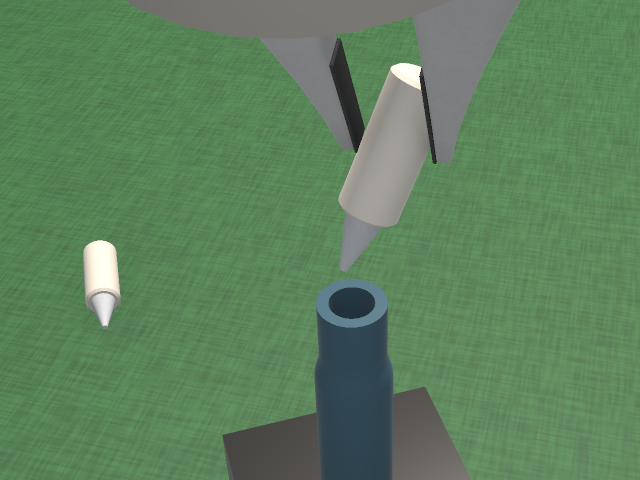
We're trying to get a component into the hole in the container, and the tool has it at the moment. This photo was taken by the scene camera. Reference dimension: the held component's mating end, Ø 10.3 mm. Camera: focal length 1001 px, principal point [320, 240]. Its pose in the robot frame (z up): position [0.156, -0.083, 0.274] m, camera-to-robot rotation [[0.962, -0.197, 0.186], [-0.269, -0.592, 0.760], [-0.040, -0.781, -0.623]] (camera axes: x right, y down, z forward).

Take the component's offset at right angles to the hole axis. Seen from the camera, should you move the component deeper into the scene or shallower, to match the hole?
Deeper
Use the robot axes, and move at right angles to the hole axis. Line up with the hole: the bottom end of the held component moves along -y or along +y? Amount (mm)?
0 mm
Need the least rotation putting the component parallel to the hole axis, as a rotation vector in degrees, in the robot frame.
[4, -24, 0]
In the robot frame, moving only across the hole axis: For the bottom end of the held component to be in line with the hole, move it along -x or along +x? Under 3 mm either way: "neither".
neither
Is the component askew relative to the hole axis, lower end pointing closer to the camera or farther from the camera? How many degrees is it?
11.2° closer
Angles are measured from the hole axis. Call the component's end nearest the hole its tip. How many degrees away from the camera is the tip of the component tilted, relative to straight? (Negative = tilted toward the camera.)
-11.2°
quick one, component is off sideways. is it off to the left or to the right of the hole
to the left
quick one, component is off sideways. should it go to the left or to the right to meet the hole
to the right
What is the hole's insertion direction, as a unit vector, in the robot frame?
[0.00, 0.00, -1.00]
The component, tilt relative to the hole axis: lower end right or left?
Left
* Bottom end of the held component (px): [343, 269]
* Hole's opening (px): [351, 302]
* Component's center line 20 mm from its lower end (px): [373, 197]
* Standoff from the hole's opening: 11 mm
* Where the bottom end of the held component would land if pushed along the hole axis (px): [344, 304]
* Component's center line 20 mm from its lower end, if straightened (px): [341, 202]
